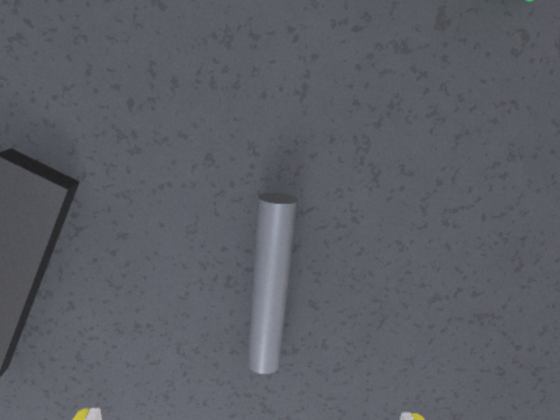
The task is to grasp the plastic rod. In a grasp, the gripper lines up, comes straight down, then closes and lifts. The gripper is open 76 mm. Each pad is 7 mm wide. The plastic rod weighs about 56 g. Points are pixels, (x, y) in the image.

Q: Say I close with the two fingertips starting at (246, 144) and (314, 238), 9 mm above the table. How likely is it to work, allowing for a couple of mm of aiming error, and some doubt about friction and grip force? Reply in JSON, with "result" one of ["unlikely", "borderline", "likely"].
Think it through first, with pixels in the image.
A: Way in: clear.
The fingers overlap it by 15 mm from their tips.
They only catch its edge, so the first finger pushes it aside.
Answer: {"result": "unlikely"}
